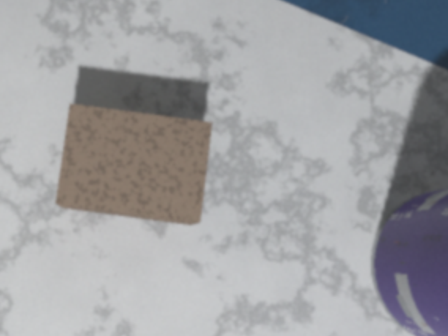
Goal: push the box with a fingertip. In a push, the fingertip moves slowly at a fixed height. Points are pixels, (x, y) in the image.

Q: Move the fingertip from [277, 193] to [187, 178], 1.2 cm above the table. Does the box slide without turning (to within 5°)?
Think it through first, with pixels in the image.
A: In the image, it goes mostly left.
The center of mass is at [133, 167].
The push's line passes through the center of mass.
Pushing left, through the center of mass, slides it with almost no turn.
Answer: Yes.
